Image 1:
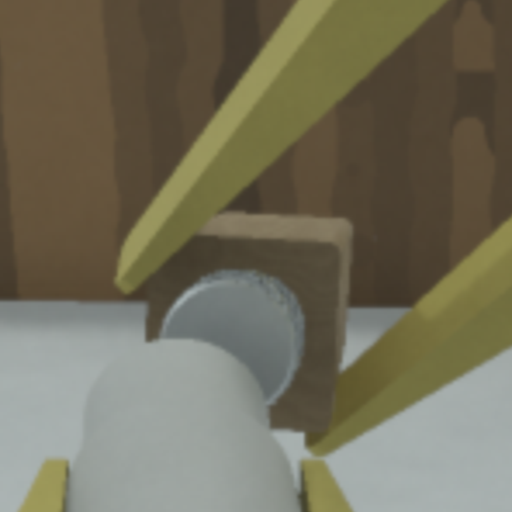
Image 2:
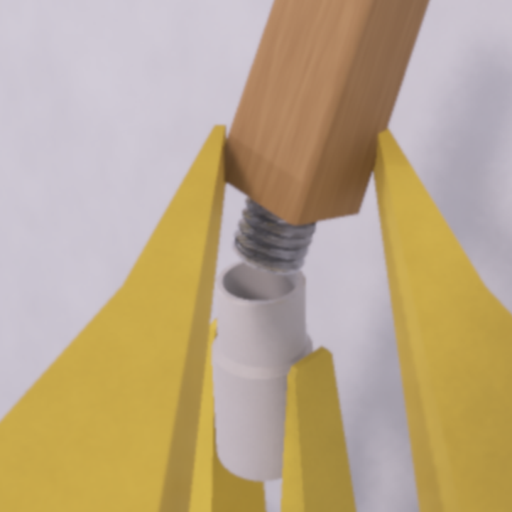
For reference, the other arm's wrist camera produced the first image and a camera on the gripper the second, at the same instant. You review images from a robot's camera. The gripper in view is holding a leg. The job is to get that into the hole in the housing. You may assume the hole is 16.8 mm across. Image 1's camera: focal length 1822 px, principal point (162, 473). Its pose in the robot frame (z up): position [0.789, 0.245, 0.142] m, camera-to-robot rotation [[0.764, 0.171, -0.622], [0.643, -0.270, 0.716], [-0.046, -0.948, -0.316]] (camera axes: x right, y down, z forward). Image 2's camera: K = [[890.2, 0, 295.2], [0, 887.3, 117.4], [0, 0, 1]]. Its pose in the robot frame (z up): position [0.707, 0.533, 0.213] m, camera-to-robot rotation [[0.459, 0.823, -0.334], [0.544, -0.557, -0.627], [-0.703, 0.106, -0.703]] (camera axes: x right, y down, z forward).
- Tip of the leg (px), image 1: (226, 349)
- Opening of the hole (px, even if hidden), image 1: (175, 421)
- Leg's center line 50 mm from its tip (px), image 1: (266, 302)
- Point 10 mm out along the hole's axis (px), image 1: (172, 382)
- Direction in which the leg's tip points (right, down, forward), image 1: [-0.14, 0.20, -0.97]
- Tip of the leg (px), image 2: (266, 256)
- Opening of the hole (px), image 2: (260, 279)
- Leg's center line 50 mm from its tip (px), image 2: (343, 29)
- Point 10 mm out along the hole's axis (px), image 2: (259, 239)
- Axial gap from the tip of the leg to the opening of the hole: 9.9 mm
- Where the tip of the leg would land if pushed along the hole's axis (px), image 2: (267, 297)
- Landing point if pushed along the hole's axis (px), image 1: (232, 387)
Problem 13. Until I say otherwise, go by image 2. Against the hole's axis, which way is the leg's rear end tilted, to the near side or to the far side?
Far side
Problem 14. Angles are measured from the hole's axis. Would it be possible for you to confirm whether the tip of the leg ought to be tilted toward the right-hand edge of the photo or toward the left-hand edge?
It ought to be tilted toward the right-hand edge.
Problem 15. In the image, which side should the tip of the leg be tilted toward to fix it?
Right
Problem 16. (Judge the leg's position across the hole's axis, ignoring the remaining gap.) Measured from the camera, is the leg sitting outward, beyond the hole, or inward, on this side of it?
Inward
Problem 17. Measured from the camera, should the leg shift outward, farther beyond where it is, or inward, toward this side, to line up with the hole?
Outward
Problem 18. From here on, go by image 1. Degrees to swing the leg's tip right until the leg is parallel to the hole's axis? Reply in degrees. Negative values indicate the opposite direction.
8
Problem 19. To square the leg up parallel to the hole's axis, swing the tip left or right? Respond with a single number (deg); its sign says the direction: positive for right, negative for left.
8
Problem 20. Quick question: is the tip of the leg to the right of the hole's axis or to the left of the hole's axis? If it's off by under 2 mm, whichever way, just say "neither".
Right
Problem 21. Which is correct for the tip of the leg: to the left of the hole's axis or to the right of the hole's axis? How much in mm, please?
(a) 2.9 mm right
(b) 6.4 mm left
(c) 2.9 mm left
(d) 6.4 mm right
d
